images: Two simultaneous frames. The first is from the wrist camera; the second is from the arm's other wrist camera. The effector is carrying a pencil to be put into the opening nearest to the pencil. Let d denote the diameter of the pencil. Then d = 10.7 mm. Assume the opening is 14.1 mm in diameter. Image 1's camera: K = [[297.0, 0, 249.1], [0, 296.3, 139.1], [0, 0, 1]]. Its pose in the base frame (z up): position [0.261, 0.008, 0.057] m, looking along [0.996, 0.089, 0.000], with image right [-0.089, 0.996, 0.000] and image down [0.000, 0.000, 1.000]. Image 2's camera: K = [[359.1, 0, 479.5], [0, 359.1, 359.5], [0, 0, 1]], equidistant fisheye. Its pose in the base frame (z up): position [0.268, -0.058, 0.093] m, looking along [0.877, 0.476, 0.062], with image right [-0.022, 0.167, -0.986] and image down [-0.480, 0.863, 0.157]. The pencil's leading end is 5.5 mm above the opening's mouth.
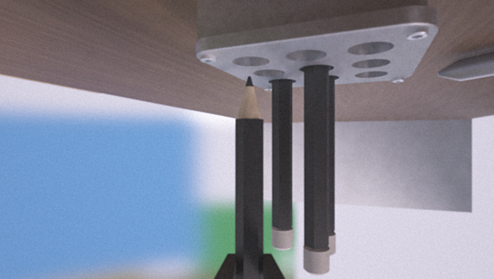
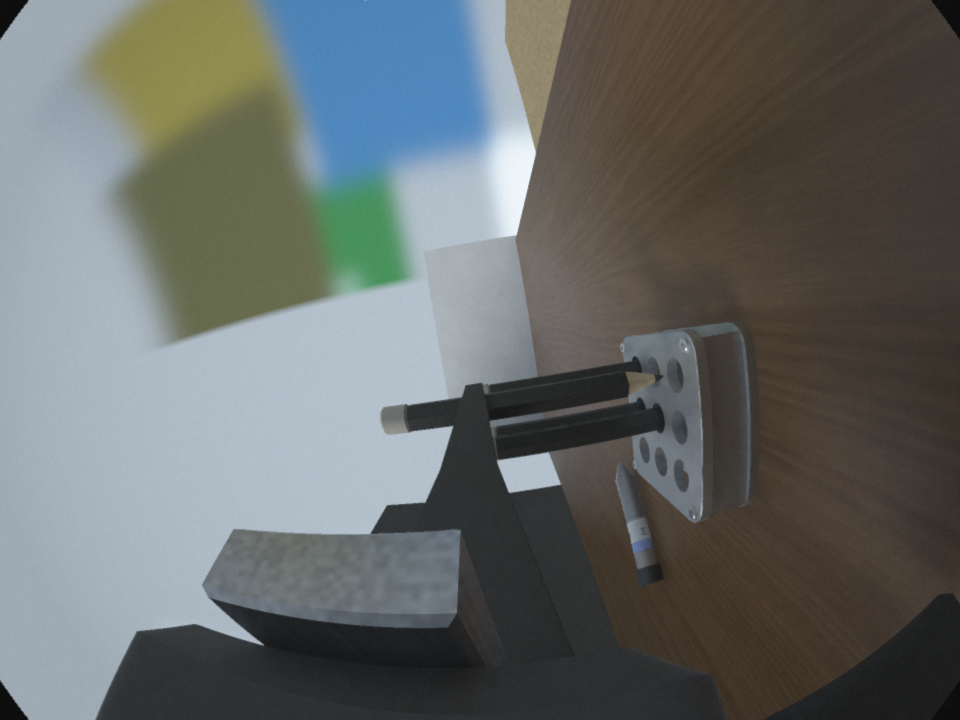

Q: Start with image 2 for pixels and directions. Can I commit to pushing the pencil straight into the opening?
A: Yes. It's lined up and straight, so slide it straight in.
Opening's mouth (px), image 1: [250, 61]
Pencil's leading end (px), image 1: [249, 76]
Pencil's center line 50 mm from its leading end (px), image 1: [249, 209]
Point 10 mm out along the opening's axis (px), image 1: [250, 88]
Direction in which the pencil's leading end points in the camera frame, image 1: [0.00, -1.00, 0.00]
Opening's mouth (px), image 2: [674, 375]
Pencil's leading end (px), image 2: [662, 376]
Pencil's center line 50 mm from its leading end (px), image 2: [535, 399]
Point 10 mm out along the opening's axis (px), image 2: [652, 379]
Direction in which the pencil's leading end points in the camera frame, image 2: [0.99, -0.16, -0.06]
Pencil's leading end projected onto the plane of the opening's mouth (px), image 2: [674, 374]
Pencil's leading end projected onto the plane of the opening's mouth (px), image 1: [249, 61]
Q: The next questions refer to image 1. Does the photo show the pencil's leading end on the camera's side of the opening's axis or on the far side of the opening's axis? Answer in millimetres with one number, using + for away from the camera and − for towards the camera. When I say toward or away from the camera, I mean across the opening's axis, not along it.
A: -0.1
